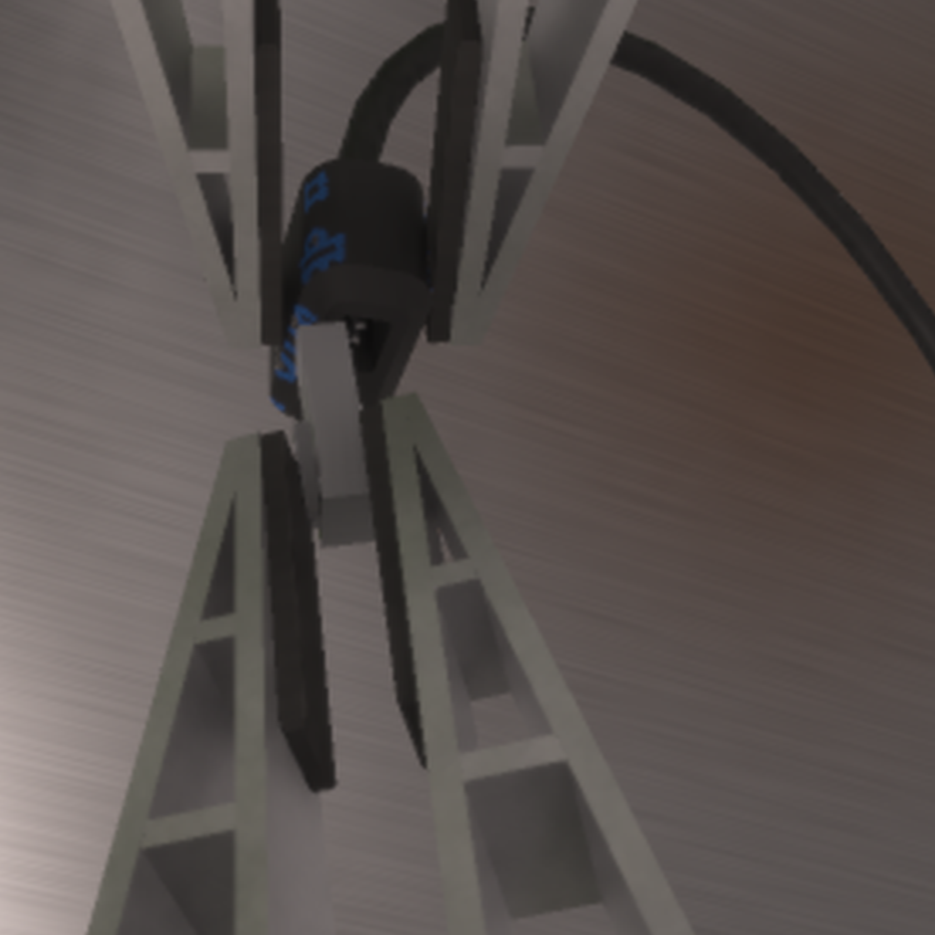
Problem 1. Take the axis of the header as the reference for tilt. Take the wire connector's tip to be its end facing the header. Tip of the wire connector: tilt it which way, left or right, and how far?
7° to the right
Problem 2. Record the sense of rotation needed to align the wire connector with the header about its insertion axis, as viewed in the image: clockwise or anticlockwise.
clockwise
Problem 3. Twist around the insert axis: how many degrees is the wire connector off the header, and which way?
13°, counterclockwise
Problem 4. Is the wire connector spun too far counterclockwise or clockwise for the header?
Counterclockwise
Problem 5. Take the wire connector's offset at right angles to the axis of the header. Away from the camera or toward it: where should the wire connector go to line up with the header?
Away from it
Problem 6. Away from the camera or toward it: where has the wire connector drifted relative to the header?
Toward it
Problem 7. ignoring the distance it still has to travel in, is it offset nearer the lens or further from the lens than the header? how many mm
nearer the lens, 1.2 mm
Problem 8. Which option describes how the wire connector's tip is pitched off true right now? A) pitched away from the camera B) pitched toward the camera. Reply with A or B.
B
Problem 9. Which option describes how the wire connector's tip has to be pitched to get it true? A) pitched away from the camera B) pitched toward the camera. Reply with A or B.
A
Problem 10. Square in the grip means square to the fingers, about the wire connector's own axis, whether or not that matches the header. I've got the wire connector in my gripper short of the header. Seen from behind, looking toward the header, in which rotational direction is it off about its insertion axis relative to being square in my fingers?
Clockwise
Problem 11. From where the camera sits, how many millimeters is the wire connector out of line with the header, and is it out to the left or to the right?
3.5 mm, to the left
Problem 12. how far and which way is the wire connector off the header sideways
3.5 mm left
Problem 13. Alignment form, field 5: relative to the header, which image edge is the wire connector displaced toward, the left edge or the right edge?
Left edge
